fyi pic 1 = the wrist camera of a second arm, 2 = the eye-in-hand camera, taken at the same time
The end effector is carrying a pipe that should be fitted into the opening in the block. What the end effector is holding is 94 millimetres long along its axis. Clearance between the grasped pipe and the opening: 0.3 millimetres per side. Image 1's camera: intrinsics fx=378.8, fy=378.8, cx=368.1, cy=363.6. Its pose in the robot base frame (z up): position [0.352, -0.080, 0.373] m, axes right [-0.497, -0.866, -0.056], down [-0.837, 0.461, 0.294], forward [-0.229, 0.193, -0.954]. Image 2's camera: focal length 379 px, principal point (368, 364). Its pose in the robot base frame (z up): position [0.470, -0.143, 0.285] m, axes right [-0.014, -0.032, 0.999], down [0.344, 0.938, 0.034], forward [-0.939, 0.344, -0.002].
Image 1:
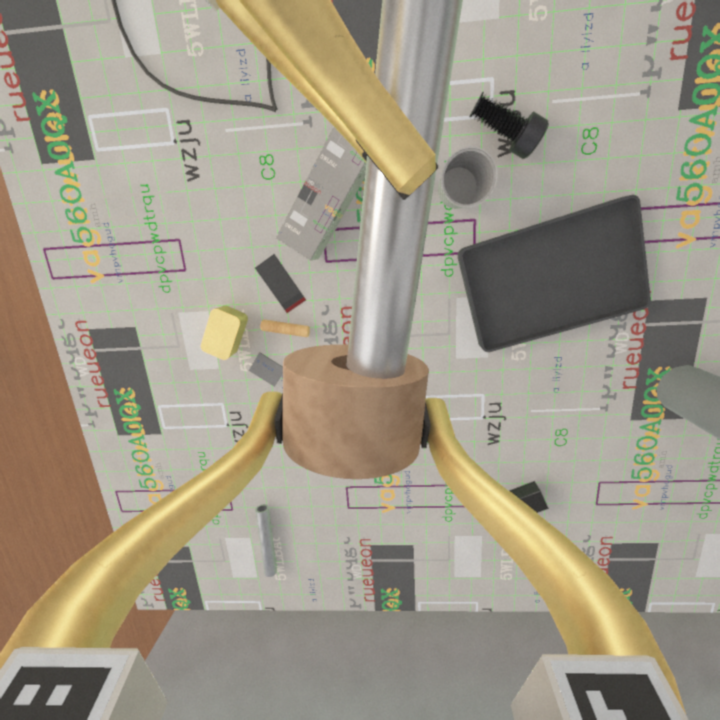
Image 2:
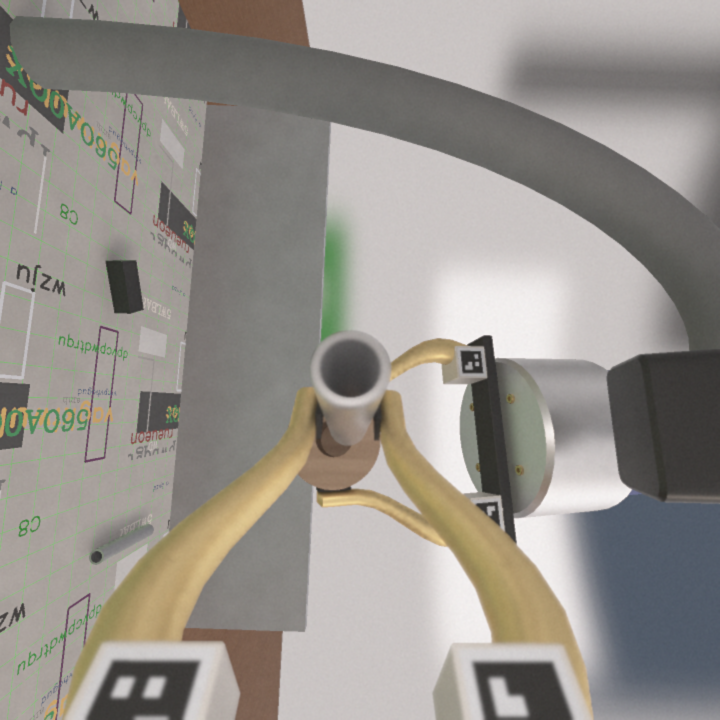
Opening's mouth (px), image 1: (359, 362)
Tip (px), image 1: (375, 367)
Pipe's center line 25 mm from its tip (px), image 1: (387, 271)
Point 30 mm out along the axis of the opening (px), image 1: (366, 251)
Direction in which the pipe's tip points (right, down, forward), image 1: [-0.11, 0.93, 0.35]
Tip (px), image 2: (348, 427)
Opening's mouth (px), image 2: (334, 437)
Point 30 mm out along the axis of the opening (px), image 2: (326, 433)
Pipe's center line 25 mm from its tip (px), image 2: (348, 418)
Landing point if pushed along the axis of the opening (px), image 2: (348, 427)
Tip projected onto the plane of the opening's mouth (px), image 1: (375, 369)
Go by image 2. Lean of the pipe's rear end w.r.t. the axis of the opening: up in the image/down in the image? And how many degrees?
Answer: 3° up
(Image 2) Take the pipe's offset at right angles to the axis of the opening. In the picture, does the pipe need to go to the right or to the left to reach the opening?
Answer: It needs to go to the left.
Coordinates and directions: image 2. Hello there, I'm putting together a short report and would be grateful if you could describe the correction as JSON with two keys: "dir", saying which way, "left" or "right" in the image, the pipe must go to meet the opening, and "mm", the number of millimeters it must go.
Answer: {"dir": "left", "mm": 5.9}
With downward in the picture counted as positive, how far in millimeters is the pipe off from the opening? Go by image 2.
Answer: -4.4 mm
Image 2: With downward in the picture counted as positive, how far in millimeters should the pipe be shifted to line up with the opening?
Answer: +4.4 mm
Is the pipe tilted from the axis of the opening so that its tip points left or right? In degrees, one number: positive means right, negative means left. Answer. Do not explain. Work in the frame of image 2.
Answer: -4
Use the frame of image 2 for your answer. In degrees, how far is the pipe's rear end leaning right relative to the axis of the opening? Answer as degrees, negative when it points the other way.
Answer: +4
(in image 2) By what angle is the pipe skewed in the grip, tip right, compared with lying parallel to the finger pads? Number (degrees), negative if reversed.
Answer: 0
